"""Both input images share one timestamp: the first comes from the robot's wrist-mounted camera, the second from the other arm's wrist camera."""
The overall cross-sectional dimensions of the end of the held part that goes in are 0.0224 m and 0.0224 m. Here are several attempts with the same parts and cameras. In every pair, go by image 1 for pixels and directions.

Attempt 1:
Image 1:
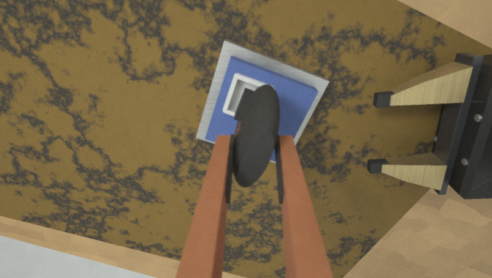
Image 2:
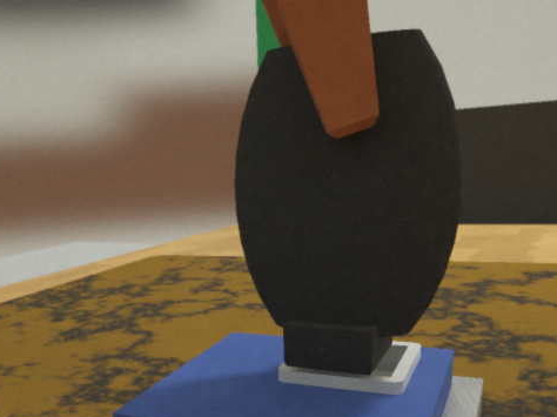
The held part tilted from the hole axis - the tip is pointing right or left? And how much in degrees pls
Left, 1°
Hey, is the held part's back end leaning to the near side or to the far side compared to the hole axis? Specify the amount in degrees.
0°
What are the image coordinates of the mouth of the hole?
[248, 100]

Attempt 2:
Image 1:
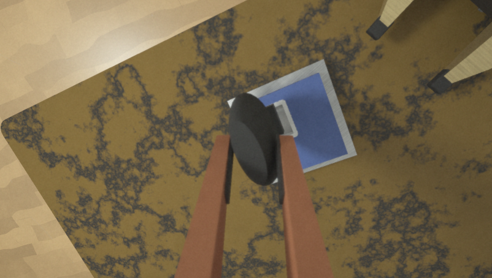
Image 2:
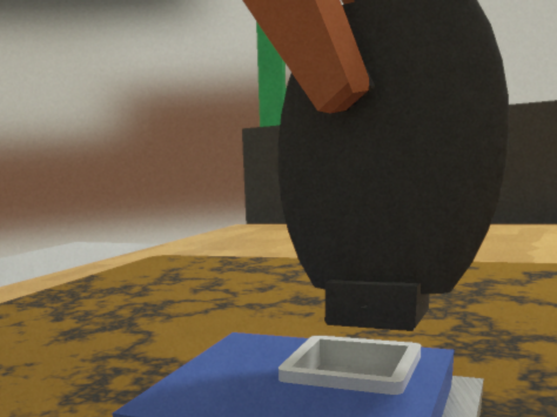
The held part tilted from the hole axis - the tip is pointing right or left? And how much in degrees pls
Right, 2°
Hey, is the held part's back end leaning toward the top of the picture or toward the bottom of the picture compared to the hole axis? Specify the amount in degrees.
Down, 1°
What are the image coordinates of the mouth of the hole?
[273, 124]

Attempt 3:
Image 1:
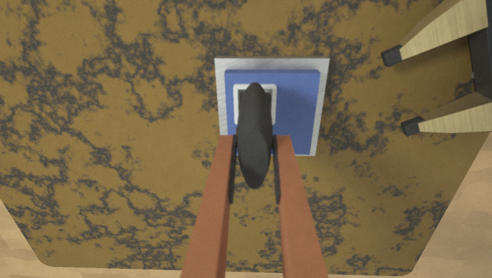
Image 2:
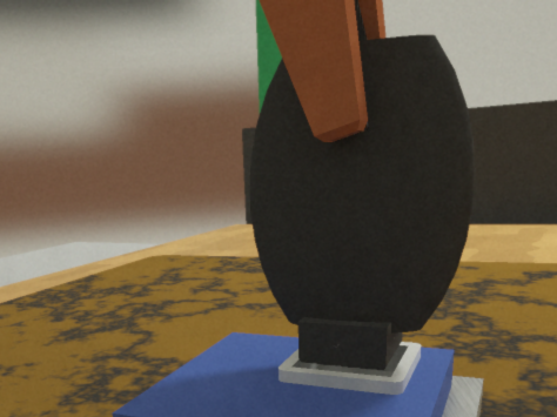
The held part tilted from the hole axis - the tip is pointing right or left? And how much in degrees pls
0°
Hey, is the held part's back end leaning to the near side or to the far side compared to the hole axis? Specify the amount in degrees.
0°
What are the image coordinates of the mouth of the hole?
[254, 105]
